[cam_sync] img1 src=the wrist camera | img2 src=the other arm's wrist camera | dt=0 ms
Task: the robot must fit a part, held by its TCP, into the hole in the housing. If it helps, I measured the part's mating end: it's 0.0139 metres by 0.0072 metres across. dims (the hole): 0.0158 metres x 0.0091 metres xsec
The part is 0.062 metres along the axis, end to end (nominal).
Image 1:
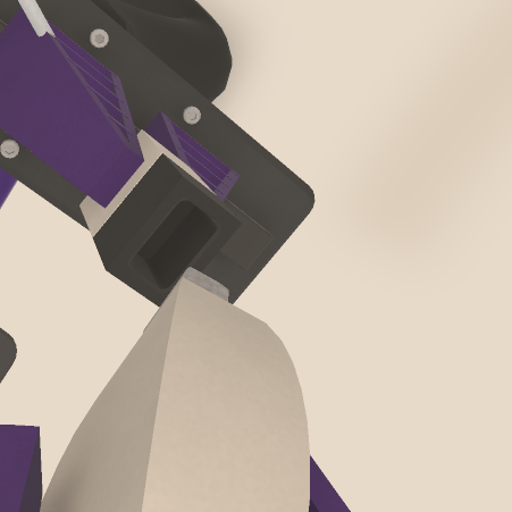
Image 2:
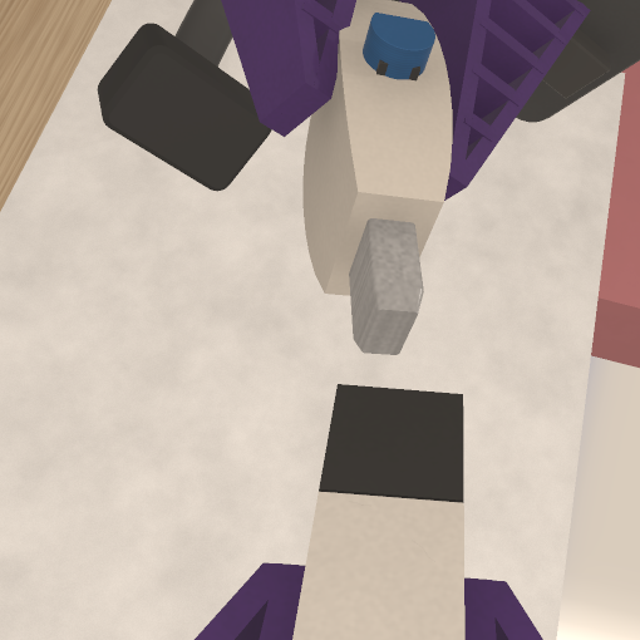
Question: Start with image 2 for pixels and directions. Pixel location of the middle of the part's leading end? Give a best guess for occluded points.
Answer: [389, 333]
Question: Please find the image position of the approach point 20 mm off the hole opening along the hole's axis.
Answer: [403, 352]
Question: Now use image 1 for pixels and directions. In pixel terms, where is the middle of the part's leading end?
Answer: [186, 300]
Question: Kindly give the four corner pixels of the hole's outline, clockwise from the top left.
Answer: [184, 197], [222, 226], [165, 293], [127, 266]
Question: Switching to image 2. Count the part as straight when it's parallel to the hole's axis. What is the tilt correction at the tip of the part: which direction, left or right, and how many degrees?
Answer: Left, 9°
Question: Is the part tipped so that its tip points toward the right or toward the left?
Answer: Its tip points toward the right.
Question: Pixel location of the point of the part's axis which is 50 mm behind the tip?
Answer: [366, 95]
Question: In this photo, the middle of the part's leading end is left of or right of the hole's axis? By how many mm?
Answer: left, 2 mm
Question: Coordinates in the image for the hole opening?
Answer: [394, 455]
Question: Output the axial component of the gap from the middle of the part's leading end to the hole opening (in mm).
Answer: 21 mm
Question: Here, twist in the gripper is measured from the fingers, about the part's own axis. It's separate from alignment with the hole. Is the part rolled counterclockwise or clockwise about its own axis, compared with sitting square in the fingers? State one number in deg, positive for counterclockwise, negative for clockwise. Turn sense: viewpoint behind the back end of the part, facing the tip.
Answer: -26
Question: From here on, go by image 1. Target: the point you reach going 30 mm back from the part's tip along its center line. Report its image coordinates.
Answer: [166, 442]
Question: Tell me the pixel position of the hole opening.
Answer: [175, 246]
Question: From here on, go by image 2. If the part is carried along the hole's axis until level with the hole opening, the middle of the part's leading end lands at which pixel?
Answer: [377, 439]
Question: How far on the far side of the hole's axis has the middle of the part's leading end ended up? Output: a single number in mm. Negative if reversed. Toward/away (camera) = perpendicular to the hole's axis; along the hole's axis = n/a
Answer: -2
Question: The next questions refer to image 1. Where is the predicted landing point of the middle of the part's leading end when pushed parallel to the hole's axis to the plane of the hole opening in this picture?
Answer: [156, 250]
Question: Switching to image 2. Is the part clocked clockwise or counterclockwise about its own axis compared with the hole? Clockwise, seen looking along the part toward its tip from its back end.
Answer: counterclockwise
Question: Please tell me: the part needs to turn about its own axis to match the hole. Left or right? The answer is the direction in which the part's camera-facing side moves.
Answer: left
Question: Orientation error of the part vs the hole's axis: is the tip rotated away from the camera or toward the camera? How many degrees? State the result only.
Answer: away, 18°
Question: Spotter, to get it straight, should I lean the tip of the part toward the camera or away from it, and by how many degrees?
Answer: Toward the camera, 18°
